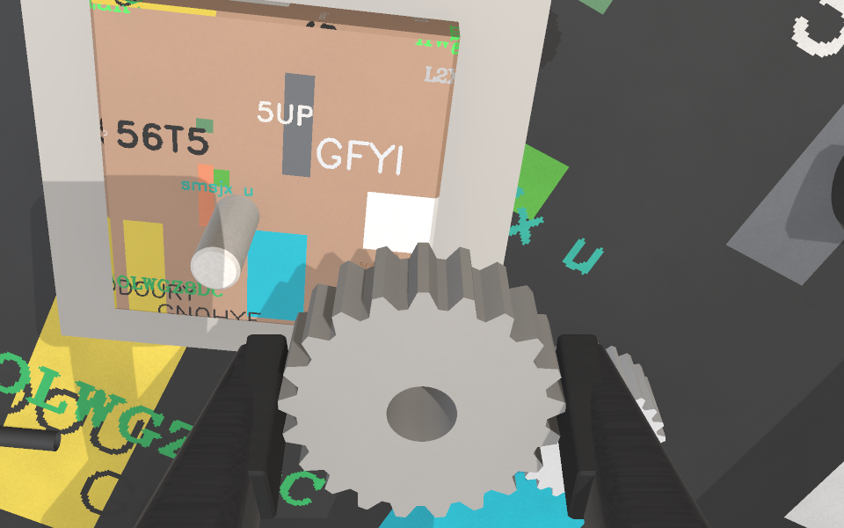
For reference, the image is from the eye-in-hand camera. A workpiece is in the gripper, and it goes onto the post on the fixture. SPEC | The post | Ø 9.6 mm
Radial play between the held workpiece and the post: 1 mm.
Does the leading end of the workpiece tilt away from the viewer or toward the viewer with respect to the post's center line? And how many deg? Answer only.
Away, 0.7 deg
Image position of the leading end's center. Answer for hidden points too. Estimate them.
x=421, y=357
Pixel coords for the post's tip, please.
x=214, y=270
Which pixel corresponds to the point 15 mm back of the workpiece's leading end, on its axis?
x=421, y=412
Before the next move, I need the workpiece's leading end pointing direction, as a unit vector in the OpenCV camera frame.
[0.00, -0.50, 0.87]
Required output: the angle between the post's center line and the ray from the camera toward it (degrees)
33.7 deg
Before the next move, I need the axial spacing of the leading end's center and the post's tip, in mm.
18.1 mm
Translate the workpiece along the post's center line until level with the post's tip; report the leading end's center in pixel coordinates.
x=422, y=301
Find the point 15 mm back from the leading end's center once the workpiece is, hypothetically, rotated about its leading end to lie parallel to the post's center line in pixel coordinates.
x=421, y=412
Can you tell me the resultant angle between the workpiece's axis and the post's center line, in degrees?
0.7 deg
